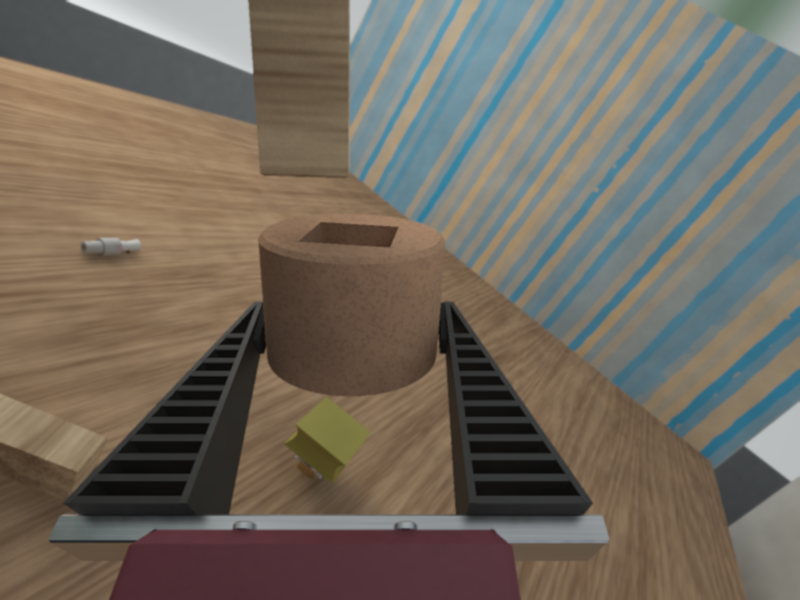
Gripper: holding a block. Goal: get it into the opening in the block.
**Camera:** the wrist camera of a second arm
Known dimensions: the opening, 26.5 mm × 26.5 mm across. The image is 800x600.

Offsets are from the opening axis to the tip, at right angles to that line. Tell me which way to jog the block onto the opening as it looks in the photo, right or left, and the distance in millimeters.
Right, 12.9 millimeters

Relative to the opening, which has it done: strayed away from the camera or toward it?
away

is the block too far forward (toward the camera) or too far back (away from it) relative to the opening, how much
too far back, 5.4 mm

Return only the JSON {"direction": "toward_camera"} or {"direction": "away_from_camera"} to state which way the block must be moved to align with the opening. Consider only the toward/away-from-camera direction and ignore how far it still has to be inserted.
{"direction": "toward_camera"}
